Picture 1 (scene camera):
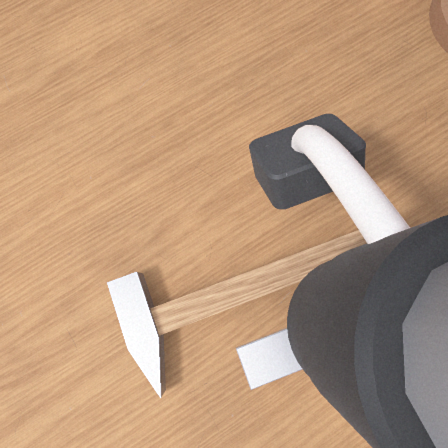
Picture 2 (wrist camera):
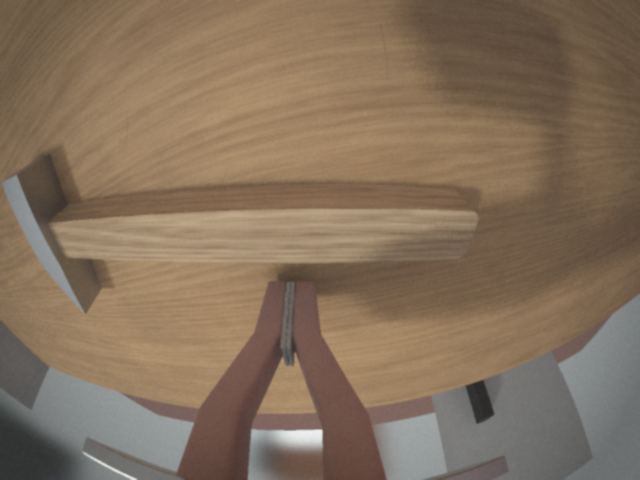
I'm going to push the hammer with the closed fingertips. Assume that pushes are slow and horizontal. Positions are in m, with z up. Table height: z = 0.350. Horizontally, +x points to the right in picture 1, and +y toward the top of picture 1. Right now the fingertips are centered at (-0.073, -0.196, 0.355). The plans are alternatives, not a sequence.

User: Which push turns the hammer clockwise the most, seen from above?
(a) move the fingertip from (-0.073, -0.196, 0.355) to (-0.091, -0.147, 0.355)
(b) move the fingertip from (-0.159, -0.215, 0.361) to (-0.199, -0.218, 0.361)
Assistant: (b)
